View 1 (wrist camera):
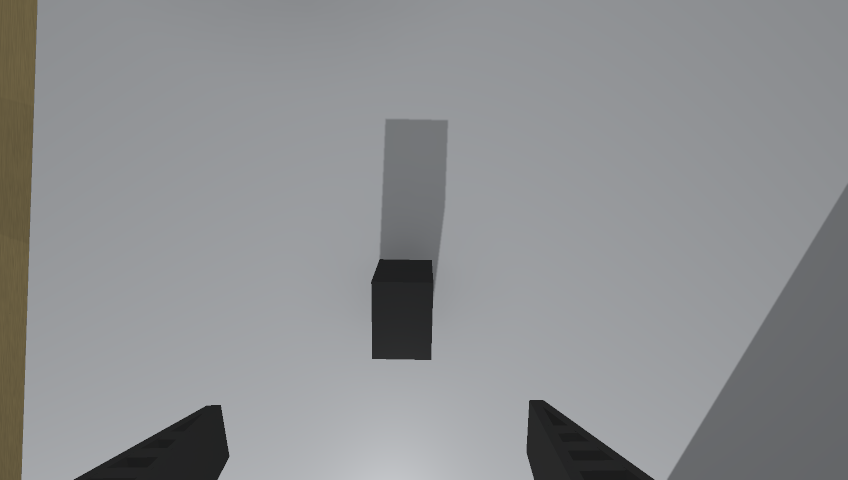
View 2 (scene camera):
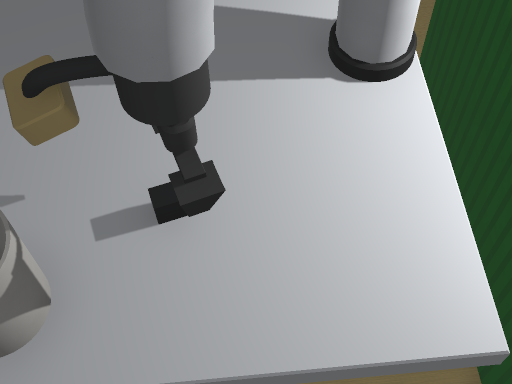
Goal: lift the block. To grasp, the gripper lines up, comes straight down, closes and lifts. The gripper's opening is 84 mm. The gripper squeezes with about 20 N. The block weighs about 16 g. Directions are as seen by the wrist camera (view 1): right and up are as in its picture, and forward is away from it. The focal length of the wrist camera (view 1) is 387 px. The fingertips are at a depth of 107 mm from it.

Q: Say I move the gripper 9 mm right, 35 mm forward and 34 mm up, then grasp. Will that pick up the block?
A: Yes.

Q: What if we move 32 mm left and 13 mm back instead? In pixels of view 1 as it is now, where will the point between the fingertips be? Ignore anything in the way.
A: (239, 454)

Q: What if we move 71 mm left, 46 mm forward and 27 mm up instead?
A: (211, 304)

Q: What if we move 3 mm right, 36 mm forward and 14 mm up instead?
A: (395, 342)

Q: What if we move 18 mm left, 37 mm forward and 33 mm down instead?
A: (339, 470)
